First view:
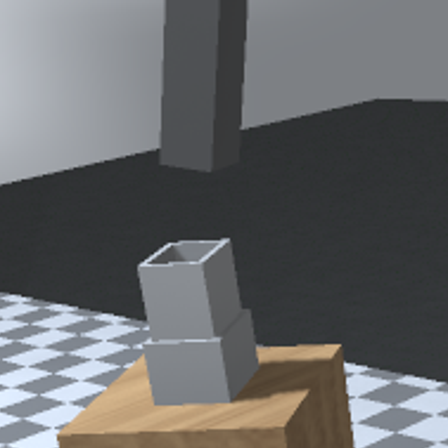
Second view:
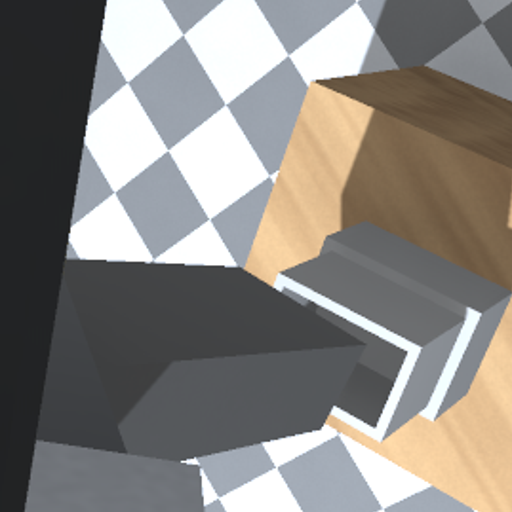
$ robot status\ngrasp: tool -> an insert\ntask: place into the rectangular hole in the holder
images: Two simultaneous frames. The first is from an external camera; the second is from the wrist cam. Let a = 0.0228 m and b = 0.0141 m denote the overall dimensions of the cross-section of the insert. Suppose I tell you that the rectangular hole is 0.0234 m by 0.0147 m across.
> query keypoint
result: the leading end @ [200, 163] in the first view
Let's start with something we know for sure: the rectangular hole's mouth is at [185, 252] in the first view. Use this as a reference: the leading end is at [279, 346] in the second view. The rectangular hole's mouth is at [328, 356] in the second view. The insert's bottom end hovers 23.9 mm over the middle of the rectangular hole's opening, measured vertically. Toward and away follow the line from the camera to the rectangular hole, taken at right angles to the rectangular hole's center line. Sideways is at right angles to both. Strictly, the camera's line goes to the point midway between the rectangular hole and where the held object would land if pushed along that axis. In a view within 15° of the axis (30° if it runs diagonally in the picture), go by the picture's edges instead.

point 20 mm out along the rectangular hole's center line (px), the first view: [172, 179]
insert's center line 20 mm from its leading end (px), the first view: [203, 85]
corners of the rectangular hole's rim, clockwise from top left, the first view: [145, 264], [172, 243], [222, 241], [197, 261]
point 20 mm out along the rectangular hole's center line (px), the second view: [272, 388]
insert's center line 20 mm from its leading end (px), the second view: [213, 351]
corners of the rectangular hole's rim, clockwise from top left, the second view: [283, 286], [408, 351], [375, 428], [255, 361]
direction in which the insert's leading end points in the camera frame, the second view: [0.53, 0.01, 0.85]
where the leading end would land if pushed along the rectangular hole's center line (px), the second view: [347, 311]
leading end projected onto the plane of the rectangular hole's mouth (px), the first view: [214, 251]

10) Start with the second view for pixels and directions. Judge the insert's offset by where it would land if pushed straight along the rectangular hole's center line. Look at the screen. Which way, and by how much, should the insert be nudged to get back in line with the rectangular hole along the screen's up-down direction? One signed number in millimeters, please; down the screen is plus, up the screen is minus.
+5.0 mm

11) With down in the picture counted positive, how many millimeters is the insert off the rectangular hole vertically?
-5.0 mm

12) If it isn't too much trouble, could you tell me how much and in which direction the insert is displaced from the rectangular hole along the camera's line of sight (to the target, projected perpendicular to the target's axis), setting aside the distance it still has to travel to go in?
7.0 mm toward the camera

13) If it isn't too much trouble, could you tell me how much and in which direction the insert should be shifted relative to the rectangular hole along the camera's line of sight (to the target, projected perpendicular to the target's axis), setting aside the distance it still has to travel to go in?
7.0 mm away from the camera

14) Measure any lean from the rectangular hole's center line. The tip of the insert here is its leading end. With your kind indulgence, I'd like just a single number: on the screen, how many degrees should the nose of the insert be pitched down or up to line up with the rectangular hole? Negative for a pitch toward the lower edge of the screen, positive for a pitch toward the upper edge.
+10°

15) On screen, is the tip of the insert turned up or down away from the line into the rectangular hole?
down

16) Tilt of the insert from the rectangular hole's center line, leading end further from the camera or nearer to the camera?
further

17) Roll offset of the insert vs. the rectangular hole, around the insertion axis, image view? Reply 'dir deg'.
cw 2

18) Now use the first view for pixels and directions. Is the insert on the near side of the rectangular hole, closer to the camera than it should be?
Yes

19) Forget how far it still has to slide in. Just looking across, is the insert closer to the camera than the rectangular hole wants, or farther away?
closer
